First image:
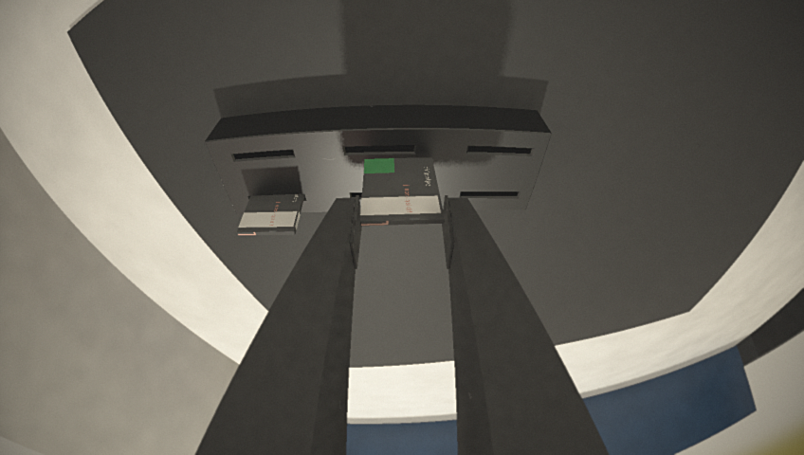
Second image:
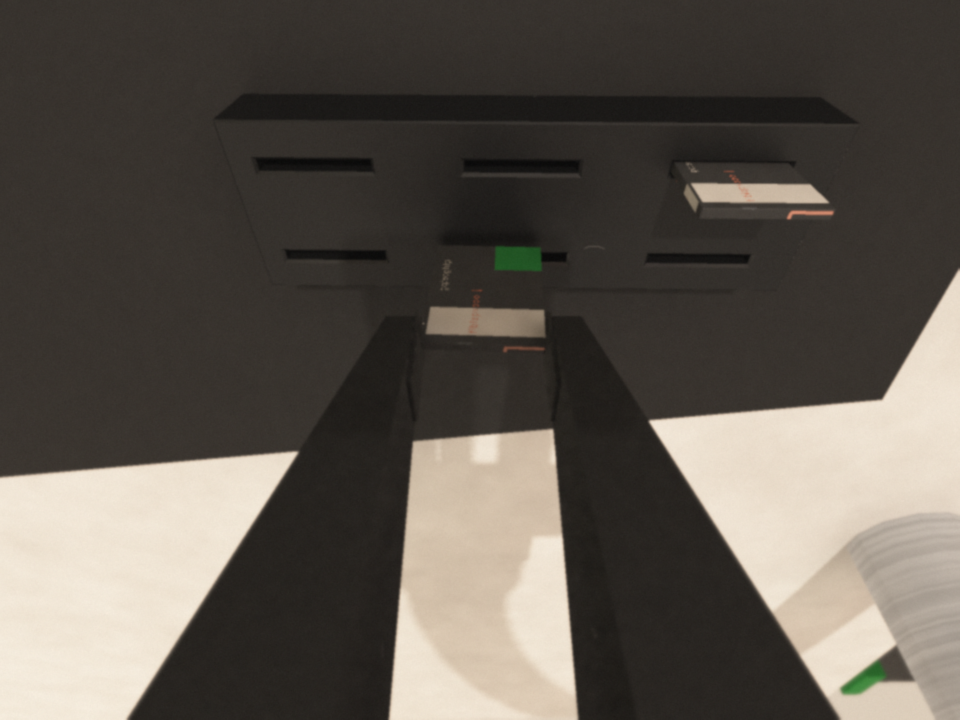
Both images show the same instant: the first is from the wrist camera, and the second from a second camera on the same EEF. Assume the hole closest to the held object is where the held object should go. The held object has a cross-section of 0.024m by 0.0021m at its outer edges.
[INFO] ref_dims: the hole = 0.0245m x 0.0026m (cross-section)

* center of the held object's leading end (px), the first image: (398, 160)
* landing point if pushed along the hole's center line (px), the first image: (398, 157)
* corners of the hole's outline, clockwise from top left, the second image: (465, 253), (567, 254), (566, 263), (466, 262)
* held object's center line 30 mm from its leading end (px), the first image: (402, 217)
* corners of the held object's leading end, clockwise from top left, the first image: (364, 159), (432, 157), (431, 162), (365, 163)
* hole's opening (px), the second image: (516, 258)
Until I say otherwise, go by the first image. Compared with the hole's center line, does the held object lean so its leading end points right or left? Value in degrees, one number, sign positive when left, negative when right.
1
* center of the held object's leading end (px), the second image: (488, 249)
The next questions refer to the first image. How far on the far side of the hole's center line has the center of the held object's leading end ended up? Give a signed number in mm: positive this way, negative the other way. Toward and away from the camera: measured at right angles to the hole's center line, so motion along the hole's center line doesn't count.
3.2
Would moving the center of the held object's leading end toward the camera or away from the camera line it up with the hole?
toward
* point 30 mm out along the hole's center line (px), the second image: (520, 341)
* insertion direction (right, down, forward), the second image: [0.02, -0.70, 0.72]
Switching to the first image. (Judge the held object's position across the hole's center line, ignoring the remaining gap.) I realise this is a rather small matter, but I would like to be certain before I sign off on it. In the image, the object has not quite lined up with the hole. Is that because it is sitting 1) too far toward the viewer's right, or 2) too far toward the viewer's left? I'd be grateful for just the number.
1
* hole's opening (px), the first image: (379, 150)
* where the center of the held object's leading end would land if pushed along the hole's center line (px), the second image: (488, 245)
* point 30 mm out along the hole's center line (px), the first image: (376, 210)
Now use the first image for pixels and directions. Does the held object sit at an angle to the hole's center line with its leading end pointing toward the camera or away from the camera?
away
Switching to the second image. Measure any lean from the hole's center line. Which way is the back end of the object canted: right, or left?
It's canted left.
